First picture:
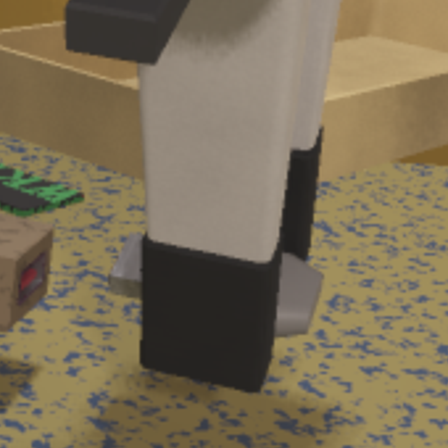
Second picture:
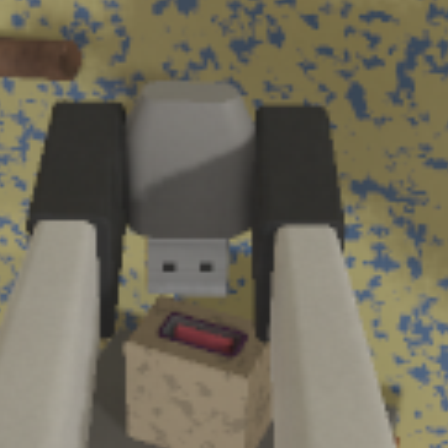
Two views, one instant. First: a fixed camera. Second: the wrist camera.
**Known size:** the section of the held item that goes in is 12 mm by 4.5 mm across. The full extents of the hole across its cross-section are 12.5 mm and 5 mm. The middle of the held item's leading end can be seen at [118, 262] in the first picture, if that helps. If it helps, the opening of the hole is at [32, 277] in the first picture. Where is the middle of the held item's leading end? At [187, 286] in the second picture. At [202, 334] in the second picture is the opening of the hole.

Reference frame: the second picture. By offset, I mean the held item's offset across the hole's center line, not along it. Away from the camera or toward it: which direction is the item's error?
Toward the camera.
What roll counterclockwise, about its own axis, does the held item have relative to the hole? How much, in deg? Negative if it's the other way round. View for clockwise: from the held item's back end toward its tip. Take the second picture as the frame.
22
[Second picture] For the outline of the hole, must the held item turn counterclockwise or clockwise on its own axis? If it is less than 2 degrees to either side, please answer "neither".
clockwise
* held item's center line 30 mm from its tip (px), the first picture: [288, 297]
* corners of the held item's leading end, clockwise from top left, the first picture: [129, 231], [129, 250], [108, 293], [108, 274]
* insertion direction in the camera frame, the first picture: [-0.94, -0.21, 0.28]
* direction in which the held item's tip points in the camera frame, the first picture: [-0.94, -0.21, 0.28]
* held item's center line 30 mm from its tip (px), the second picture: [189, 120]
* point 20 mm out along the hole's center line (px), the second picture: [204, 239]
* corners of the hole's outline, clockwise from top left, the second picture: [173, 315], [244, 335], [232, 355], [160, 333]
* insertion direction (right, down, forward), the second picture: [-0.03, 0.90, 0.43]
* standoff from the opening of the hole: 1.55 cm
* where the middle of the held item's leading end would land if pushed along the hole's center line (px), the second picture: [186, 359]
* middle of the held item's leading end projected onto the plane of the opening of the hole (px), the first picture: [35, 244]
